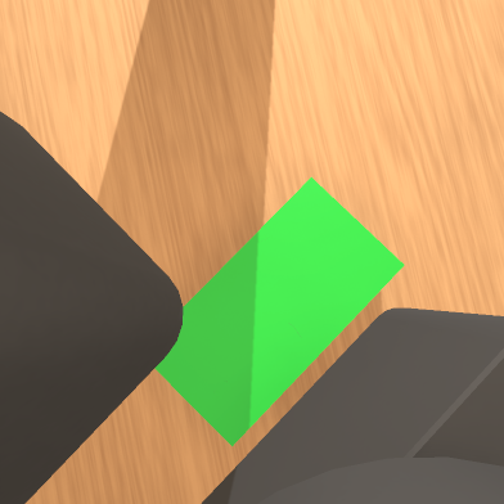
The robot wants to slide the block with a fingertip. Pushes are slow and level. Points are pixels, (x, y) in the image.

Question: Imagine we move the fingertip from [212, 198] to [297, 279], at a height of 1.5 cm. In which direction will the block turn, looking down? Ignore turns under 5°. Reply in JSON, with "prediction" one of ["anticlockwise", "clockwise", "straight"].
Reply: {"prediction": "clockwise"}
